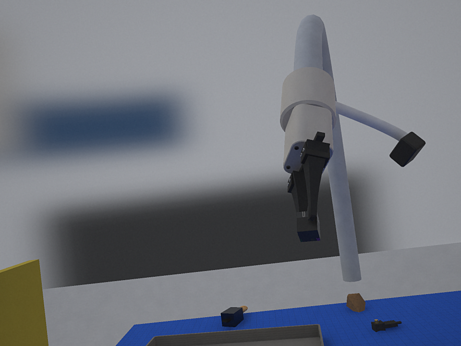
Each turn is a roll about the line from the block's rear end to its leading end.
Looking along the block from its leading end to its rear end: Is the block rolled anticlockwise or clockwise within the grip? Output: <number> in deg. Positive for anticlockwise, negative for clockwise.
+27
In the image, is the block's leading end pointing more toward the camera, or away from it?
Toward
